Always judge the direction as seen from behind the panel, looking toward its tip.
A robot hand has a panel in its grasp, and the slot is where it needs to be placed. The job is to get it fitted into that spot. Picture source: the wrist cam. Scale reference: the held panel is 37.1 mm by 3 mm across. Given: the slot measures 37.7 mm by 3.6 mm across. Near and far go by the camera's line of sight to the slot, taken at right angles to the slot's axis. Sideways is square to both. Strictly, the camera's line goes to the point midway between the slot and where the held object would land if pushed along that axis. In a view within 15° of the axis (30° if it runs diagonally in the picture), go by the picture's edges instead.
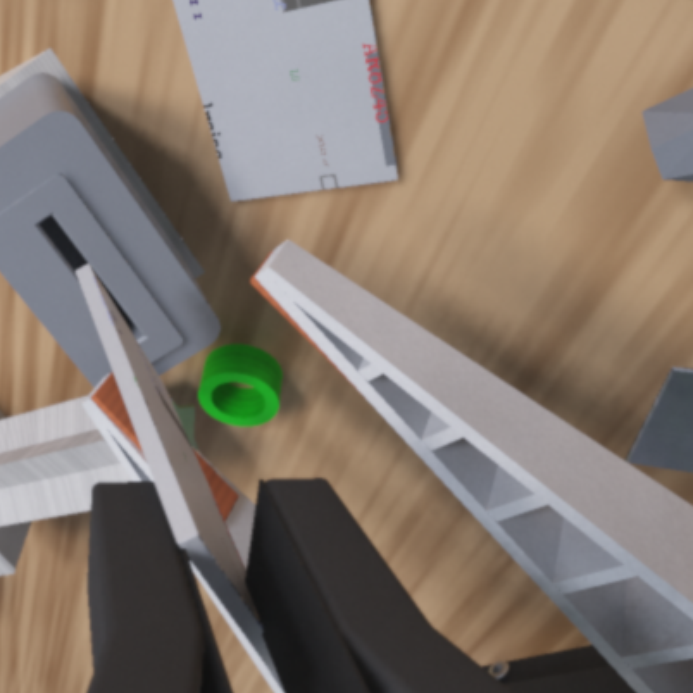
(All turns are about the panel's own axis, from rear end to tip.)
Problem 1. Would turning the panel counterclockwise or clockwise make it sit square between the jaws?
Clockwise
